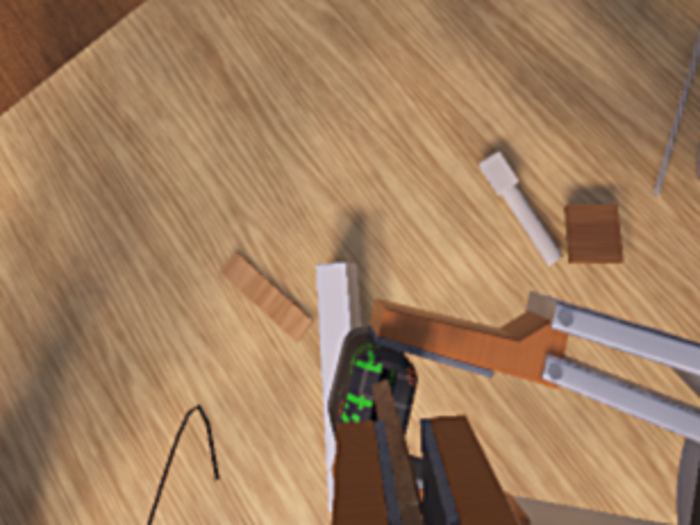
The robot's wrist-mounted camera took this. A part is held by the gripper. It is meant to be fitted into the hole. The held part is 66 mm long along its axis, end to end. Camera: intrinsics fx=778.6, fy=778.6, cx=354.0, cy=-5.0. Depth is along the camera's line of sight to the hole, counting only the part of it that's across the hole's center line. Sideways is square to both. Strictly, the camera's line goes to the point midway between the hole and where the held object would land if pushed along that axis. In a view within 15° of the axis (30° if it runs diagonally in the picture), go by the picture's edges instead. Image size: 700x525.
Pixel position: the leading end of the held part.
(388, 411)
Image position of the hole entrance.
(383, 400)
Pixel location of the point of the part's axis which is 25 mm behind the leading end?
(398, 452)
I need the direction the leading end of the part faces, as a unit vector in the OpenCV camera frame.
[-0.04, 0.15, 0.99]
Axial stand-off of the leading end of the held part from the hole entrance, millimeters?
11.2 mm
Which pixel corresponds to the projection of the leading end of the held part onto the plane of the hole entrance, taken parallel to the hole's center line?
(382, 400)
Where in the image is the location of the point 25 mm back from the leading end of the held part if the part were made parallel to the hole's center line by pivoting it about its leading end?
(404, 441)
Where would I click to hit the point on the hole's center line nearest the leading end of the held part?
(389, 411)
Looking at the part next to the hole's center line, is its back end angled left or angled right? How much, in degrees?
5° left
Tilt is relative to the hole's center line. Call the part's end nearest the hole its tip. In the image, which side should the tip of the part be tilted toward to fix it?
Left
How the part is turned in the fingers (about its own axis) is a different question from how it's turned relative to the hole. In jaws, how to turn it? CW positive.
+16°
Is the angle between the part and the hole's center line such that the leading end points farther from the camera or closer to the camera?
Closer
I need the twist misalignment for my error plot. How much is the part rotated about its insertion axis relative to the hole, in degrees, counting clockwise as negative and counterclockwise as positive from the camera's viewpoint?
34°
